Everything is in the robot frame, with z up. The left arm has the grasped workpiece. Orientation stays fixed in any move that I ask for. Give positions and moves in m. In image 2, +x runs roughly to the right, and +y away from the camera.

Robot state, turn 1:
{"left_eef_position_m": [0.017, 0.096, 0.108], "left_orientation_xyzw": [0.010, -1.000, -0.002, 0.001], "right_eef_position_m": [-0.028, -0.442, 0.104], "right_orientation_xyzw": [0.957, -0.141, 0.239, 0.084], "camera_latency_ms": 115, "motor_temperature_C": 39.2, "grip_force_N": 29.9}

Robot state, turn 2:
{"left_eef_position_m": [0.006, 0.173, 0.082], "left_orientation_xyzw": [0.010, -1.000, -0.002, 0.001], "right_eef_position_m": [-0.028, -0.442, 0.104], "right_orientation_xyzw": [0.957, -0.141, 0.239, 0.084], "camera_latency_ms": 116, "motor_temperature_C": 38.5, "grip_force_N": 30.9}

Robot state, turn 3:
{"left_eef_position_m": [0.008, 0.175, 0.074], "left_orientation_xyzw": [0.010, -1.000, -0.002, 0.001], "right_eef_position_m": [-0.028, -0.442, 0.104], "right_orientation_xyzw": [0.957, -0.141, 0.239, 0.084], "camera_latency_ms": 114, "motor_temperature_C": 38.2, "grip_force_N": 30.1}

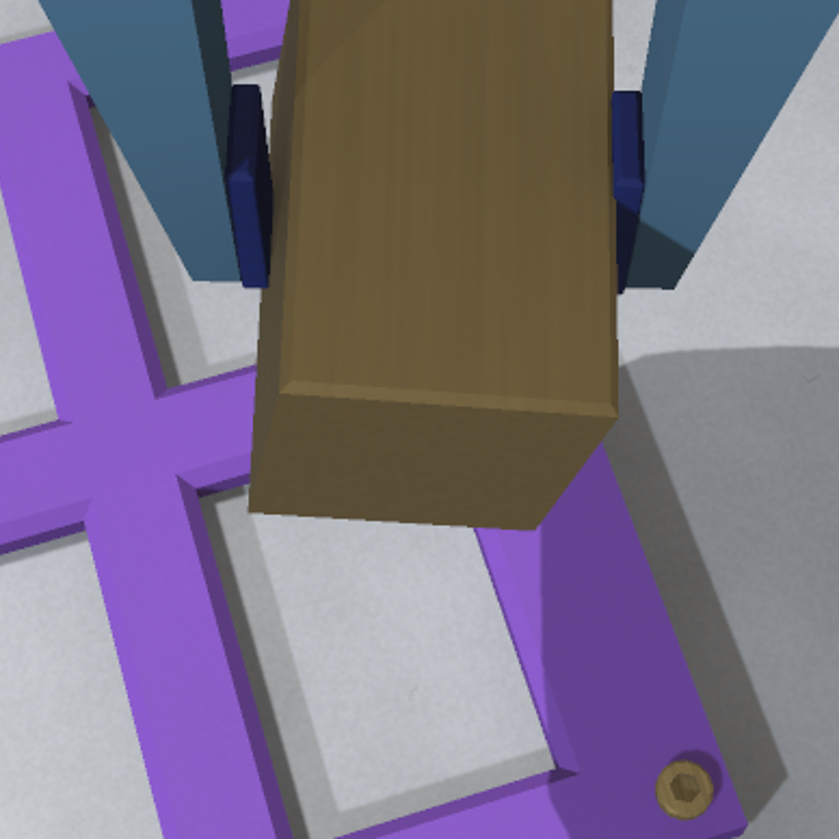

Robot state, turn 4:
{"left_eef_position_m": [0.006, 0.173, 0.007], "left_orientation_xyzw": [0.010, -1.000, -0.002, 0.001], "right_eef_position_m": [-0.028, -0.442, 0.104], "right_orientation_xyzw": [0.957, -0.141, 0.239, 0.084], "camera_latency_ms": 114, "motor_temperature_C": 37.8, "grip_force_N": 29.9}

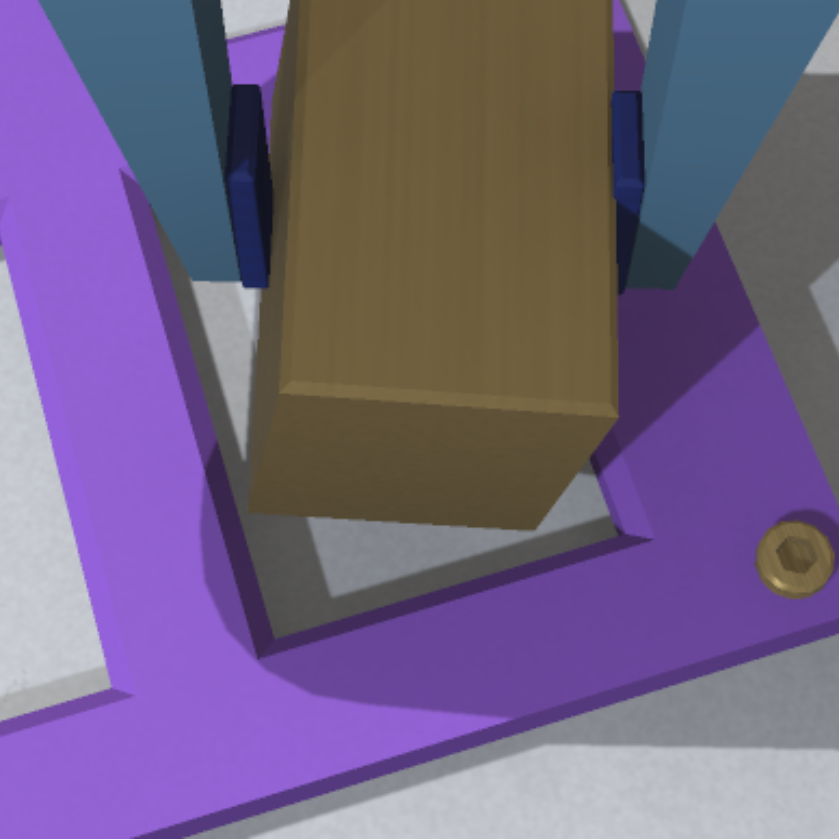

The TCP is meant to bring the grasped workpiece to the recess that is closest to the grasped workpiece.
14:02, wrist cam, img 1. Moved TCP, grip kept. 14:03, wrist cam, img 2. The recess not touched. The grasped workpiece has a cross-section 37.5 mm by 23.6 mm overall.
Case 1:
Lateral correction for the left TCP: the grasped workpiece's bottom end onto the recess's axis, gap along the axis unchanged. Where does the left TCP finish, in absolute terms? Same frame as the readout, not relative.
[0.004, 0.171, 0.007]
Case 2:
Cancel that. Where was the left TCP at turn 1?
[0.017, 0.096, 0.108]
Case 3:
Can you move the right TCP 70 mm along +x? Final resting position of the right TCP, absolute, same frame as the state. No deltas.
[0.042, -0.442, 0.104]
